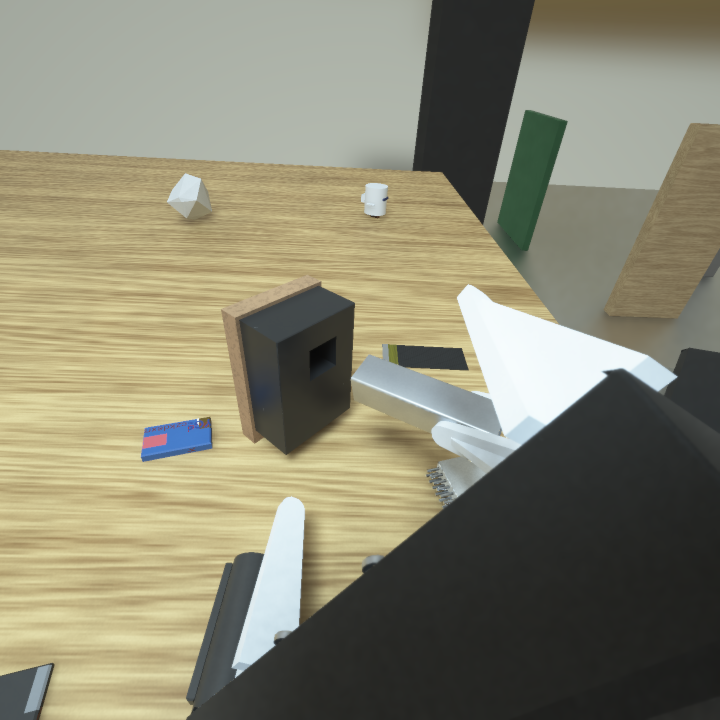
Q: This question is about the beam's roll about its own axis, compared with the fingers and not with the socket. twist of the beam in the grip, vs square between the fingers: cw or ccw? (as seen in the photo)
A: ccw

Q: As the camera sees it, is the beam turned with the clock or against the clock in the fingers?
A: against

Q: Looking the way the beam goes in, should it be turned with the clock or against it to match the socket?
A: With it

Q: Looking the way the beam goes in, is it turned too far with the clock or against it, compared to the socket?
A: Against it

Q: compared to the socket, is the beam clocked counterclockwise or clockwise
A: counterclockwise

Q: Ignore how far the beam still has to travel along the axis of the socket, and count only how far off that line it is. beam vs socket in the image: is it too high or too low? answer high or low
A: high

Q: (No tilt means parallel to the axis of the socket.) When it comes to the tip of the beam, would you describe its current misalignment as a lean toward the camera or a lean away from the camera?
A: Toward

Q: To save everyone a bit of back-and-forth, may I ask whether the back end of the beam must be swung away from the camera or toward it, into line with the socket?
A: Toward

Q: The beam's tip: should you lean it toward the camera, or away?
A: away

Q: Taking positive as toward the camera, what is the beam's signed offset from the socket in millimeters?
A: +1.4 mm

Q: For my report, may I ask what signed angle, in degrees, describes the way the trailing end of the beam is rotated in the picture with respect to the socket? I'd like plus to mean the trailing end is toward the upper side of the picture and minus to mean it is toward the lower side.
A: +8°
